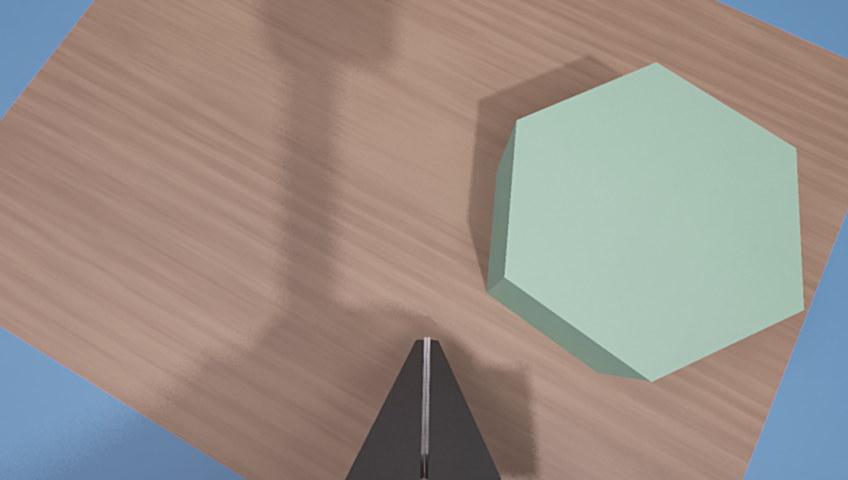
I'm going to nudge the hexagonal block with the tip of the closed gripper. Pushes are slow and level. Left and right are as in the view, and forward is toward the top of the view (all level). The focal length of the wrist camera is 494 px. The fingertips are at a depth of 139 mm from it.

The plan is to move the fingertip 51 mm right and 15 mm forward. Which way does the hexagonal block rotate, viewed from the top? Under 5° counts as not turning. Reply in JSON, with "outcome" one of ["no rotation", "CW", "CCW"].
{"outcome": "CCW"}

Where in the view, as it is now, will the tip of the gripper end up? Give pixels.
(602, 294)

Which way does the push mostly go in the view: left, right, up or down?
right

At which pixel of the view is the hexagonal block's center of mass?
(624, 228)

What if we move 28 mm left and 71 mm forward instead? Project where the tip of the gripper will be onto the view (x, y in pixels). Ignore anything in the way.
(337, 116)

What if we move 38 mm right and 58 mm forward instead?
(552, 154)
